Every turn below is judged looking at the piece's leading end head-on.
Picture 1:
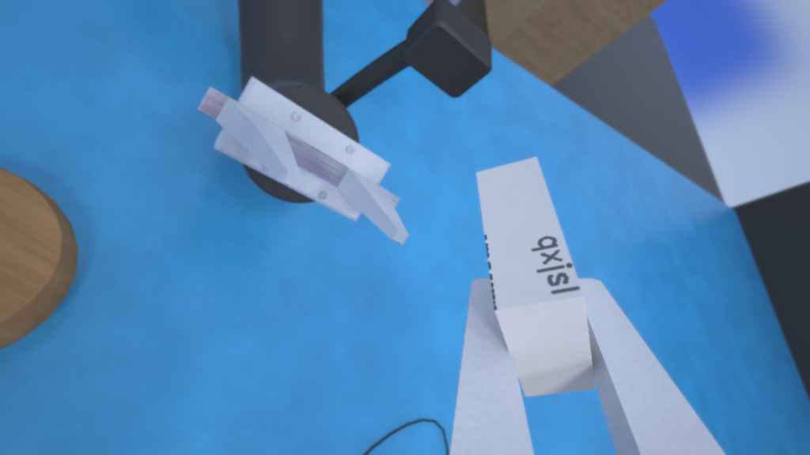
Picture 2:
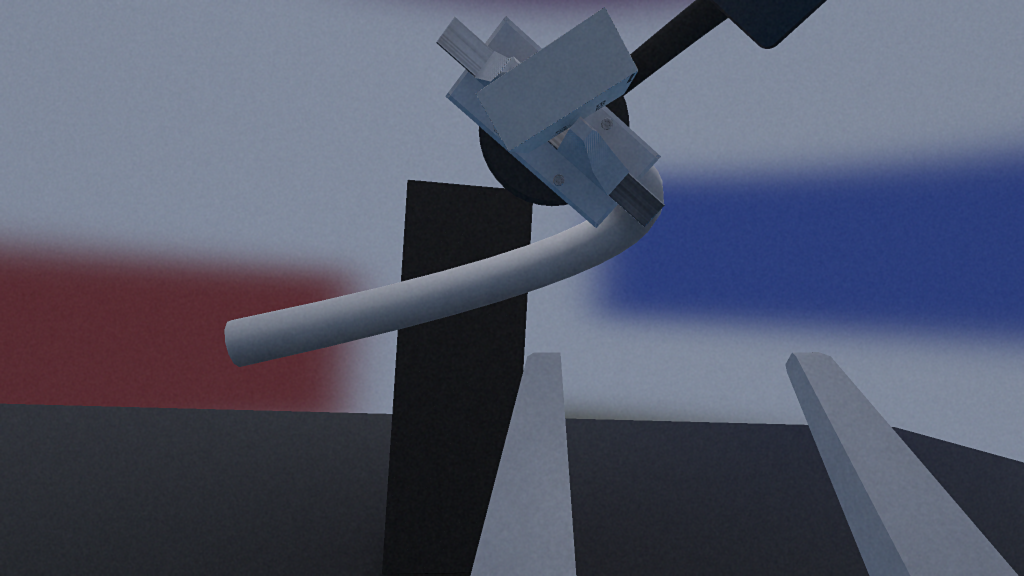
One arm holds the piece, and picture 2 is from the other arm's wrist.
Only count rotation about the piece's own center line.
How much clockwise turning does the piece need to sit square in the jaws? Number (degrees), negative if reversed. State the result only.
-19
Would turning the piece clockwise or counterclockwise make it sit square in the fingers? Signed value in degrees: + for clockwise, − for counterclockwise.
-19
